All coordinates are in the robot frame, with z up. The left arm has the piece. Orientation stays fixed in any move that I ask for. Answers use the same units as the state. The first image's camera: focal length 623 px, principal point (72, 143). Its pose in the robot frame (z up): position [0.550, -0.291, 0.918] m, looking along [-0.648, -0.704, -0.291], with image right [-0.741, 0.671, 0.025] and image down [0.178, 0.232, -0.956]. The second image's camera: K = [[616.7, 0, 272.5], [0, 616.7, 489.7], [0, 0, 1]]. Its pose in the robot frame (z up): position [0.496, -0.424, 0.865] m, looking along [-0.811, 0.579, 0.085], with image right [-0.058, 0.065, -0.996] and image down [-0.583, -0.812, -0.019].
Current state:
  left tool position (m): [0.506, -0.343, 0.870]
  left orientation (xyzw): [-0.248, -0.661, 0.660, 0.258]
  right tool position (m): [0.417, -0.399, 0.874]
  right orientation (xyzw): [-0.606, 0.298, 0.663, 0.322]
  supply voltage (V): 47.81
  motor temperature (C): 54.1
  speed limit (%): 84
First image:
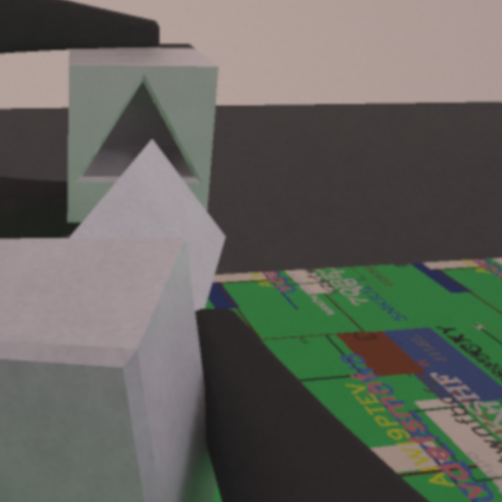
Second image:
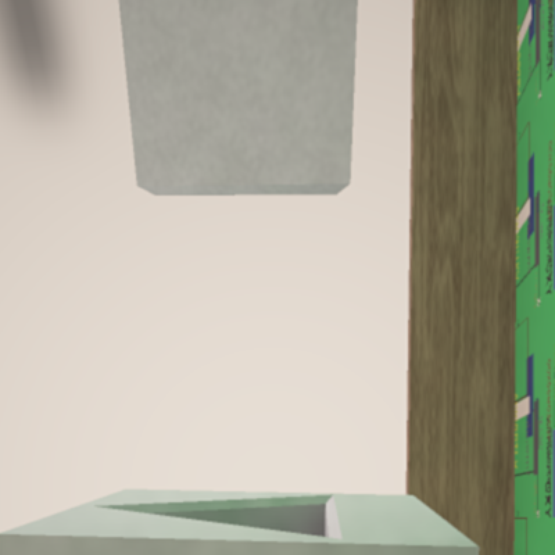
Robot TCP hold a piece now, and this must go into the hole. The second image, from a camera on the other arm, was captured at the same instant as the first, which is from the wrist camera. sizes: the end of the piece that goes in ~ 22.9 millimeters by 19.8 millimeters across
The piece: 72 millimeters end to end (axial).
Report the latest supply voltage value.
47.81 V

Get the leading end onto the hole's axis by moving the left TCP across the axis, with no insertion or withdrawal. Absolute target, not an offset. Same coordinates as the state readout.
[0.506, -0.343, 0.871]
